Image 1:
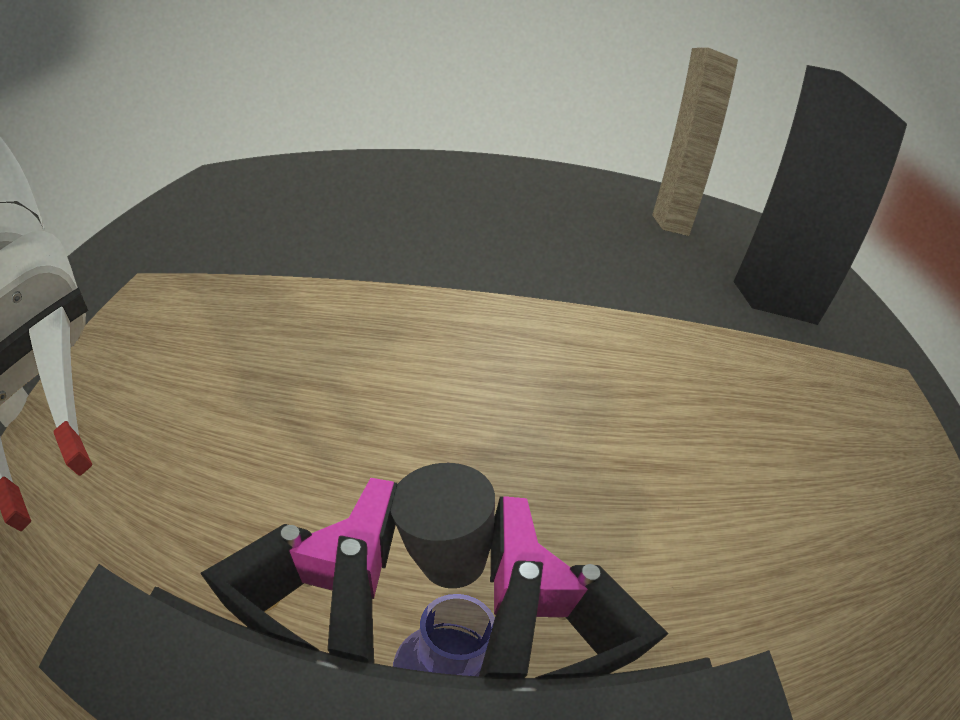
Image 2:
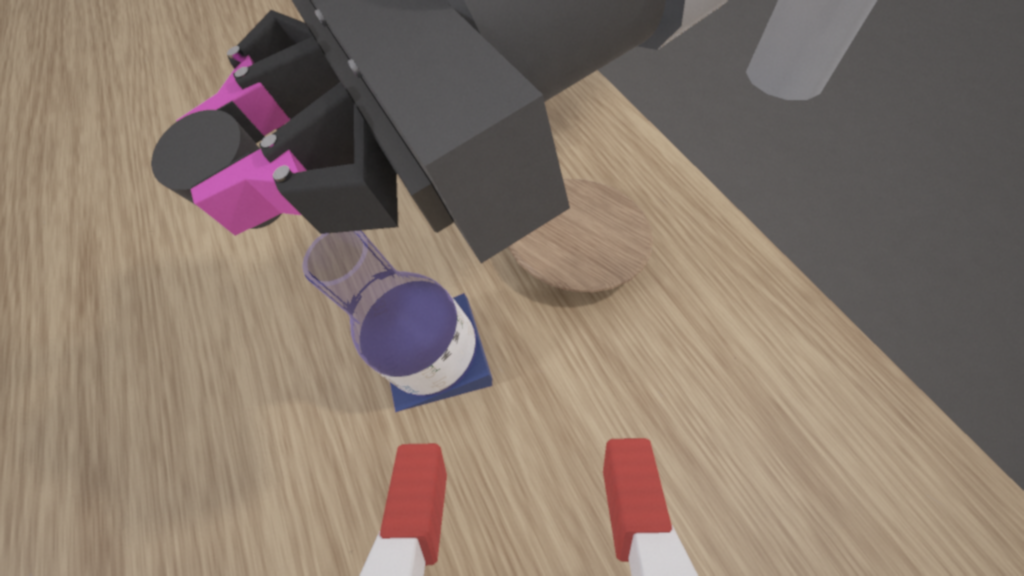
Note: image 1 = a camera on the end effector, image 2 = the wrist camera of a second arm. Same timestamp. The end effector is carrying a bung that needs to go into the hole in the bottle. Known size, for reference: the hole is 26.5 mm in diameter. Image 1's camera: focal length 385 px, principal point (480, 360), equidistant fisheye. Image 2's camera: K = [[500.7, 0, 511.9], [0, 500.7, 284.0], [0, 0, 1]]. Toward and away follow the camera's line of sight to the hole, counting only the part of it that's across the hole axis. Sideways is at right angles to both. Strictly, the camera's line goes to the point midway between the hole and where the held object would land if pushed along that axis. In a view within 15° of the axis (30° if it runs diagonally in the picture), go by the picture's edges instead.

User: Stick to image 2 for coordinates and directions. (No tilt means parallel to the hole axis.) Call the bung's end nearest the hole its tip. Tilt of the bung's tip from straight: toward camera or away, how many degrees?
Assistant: Away, 10.6°

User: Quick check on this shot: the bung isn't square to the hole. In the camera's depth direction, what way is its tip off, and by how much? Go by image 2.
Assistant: Away from the camera, 10.6°

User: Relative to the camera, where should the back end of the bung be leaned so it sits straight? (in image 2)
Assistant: Away from the camera

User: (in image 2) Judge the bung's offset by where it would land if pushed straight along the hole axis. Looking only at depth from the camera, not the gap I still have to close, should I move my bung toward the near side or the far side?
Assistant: Toward the far side.

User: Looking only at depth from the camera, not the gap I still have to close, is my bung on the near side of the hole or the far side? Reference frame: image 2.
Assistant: It's on the near side.

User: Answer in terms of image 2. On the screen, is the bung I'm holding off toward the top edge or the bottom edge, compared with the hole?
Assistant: bottom

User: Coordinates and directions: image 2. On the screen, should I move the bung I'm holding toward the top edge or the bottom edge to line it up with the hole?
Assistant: top

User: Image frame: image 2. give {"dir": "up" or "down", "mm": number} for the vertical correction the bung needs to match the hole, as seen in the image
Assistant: {"dir": "up", "mm": 5.2}

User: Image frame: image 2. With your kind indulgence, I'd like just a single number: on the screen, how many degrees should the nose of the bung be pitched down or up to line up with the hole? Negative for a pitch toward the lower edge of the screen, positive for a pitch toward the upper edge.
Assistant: -2.3°

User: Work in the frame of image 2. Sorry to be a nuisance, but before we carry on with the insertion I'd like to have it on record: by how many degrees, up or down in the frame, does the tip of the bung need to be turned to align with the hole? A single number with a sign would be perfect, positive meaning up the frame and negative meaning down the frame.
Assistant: -2.3°

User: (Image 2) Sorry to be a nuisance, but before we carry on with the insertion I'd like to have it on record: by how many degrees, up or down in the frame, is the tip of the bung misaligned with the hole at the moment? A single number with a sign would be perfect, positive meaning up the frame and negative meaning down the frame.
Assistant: +2.3°
